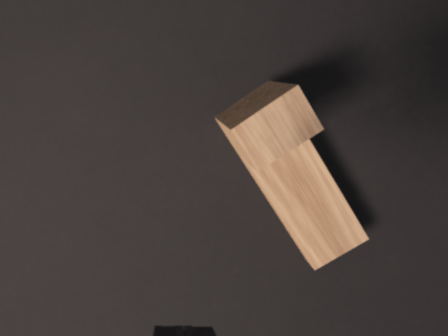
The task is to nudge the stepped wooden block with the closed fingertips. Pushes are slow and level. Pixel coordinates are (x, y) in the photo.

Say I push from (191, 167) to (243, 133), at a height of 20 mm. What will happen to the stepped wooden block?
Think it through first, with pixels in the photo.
In the photo, it goes mostly right.
The center of mass is at (283, 161).
The push's line passes above the center of mass.
Pushing right, above the center of mass, turns it clockwise.
Answer: It slides, and turns clockwise by about 20° (seen from above).
